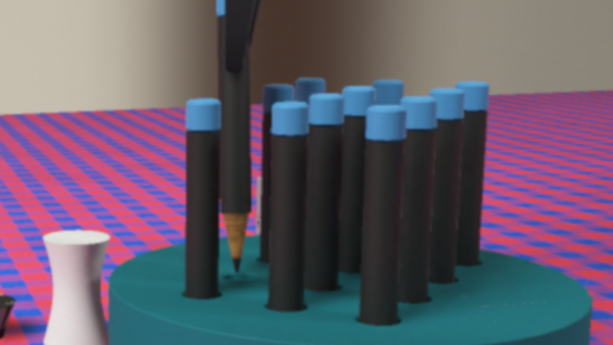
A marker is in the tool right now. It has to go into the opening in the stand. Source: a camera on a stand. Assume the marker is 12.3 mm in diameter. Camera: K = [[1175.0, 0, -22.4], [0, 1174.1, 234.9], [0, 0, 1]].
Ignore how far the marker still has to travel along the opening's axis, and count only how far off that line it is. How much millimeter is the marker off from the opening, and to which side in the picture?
1.3 mm to the left

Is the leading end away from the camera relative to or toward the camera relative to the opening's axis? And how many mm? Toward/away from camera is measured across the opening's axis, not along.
Can't tell exactly from this view: somewhere between 2.0 mm away and 12.0 mm away. I'd look again from closer, or from another side.

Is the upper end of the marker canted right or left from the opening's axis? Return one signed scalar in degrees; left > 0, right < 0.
2

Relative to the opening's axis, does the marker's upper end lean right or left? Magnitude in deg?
Left, 2 deg

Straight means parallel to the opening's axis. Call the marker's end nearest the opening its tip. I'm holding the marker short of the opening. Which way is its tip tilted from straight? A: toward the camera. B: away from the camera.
A

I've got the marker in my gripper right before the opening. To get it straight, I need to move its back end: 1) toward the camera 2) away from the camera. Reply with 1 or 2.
1
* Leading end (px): (236, 272)
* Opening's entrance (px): (240, 275)
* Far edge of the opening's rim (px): (240, 271)
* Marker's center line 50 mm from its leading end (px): (235, 146)
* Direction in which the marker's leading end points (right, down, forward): [0.04, 0.99, 0.11]
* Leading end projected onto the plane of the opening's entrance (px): (236, 273)
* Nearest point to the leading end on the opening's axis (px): (240, 275)
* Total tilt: 6 deg
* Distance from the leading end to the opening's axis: 4.6 mm
